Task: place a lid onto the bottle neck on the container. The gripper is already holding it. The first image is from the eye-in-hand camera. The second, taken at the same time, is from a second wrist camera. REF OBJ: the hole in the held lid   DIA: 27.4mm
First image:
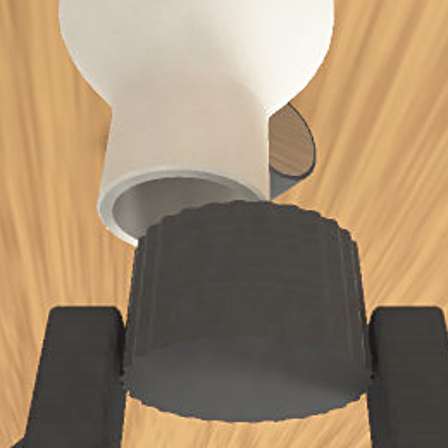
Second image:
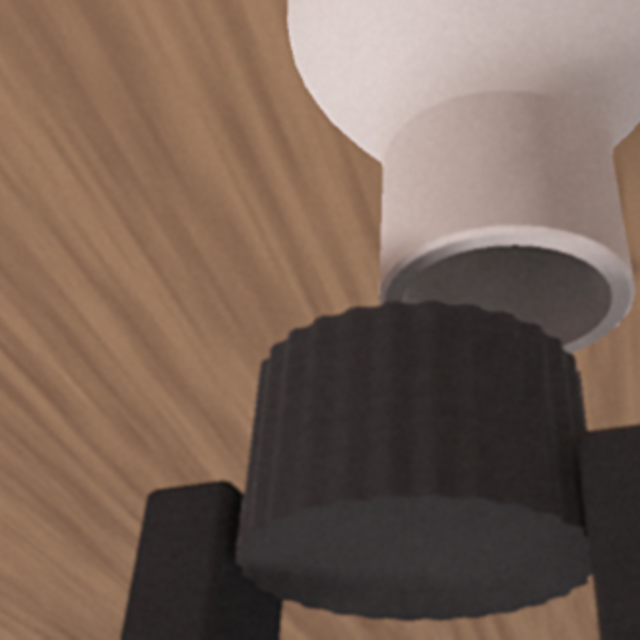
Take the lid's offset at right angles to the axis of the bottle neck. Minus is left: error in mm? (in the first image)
9.7 mm
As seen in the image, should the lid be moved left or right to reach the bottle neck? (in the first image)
Left
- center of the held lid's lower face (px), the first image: x=246, y=259
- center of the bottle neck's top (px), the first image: x=183, y=216
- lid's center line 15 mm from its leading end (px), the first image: x=246, y=365
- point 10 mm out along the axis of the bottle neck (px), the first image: x=179, y=278
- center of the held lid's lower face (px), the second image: x=419, y=385
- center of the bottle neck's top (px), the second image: x=506, y=304
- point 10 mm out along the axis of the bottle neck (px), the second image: x=512, y=394
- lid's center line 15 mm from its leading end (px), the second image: x=419, y=539
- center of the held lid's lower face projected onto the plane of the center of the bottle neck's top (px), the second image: x=419, y=321
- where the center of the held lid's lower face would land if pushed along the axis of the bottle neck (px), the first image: x=246, y=214
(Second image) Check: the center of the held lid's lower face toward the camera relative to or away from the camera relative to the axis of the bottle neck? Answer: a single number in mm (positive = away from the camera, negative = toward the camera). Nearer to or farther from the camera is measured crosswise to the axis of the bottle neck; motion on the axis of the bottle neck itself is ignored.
+3.0
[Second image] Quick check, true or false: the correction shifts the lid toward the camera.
True
